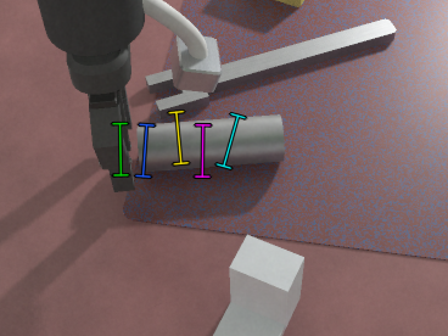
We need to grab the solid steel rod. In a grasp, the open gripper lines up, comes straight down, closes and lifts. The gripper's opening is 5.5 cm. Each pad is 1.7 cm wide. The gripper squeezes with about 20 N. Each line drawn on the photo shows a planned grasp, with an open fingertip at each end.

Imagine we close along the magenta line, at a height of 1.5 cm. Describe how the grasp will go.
It's held firmly, and lifts cleanly.
